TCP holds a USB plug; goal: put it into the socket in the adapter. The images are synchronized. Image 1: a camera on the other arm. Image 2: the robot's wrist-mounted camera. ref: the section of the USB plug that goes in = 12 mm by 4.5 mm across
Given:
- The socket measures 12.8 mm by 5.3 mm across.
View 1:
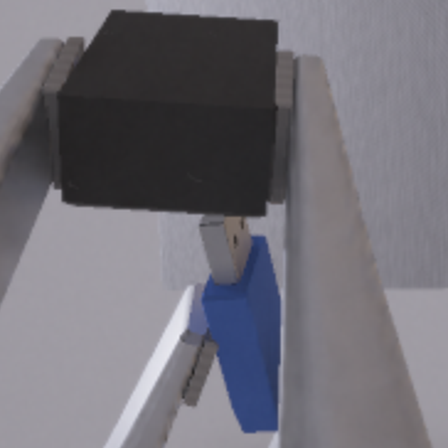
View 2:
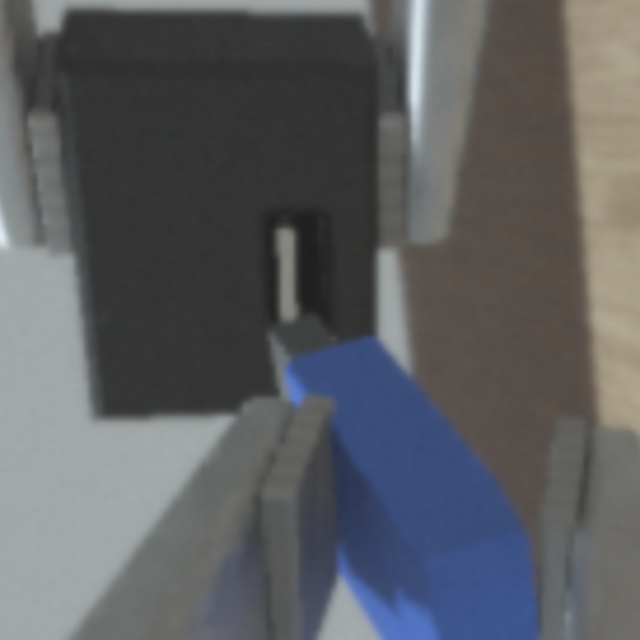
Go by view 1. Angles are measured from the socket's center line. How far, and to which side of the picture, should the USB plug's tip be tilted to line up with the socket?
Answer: 15° to the right

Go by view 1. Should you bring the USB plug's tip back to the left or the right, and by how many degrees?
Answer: The right, 15°

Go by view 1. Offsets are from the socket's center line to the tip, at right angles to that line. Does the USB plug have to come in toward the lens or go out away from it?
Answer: in
